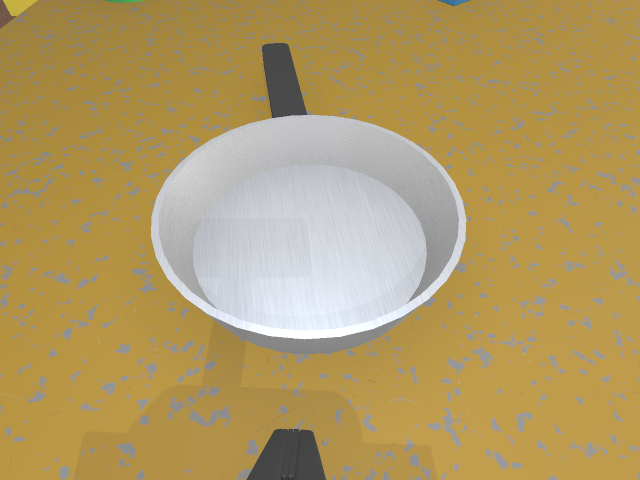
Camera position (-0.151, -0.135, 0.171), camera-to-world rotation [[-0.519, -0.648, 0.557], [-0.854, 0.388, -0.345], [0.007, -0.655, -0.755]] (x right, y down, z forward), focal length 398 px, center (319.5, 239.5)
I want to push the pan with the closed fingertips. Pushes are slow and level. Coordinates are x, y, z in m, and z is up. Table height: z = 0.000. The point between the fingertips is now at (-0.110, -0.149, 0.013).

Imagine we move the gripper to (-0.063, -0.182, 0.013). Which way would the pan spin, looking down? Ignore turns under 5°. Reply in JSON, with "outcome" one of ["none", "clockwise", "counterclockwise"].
{"outcome": "none"}
